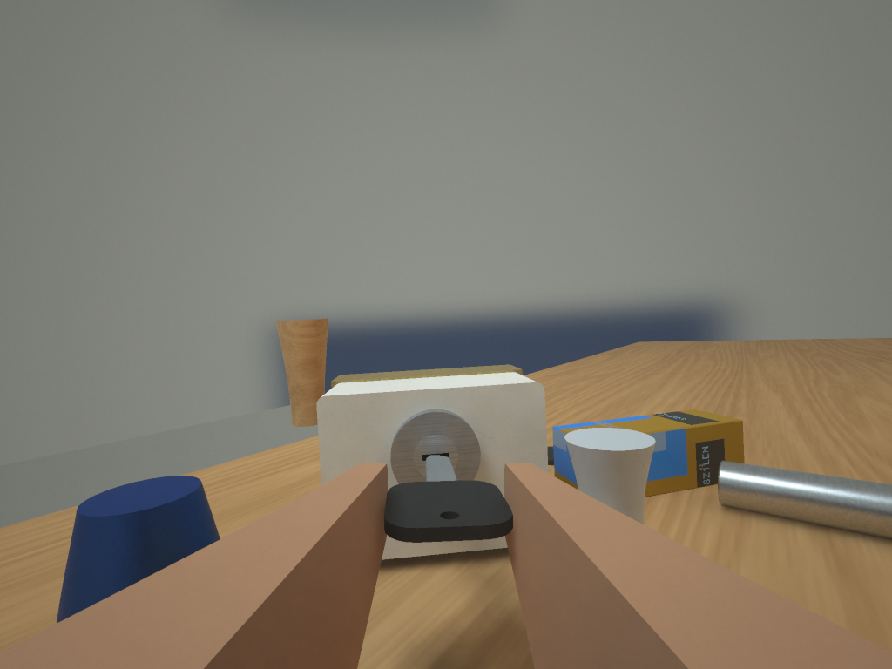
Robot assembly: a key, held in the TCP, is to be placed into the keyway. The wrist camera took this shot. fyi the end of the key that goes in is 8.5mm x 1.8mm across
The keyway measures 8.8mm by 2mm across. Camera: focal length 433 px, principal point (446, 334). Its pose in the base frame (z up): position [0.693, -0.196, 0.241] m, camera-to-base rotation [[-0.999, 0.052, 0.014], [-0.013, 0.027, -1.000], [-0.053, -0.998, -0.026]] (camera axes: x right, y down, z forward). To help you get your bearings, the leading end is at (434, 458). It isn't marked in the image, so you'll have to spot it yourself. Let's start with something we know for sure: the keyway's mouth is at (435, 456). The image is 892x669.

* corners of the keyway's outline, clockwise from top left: (422, 454), (449, 452), (449, 458), (422, 460)
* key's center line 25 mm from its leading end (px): (440, 484)
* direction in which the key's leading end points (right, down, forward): [-0.09, 0.01, 1.00]
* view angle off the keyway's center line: 17 deg
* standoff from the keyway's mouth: 2.8 mm
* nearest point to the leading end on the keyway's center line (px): (436, 459)
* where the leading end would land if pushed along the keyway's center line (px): (434, 455)

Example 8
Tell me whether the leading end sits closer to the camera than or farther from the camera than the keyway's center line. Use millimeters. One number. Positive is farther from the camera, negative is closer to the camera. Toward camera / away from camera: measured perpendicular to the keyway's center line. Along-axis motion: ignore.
-0.5

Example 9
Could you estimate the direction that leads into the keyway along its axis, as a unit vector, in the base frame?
[0.10, -1.00, 0.00]

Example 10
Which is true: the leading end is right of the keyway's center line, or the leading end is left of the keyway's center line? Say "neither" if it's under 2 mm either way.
neither

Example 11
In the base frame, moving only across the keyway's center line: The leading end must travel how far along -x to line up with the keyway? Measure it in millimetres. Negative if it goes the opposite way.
0.5

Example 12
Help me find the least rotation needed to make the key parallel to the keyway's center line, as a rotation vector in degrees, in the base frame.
[-2, 0, 0]

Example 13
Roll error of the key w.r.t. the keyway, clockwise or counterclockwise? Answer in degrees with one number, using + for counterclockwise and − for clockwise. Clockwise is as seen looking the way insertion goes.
-3

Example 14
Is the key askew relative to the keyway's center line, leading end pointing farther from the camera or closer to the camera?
farther
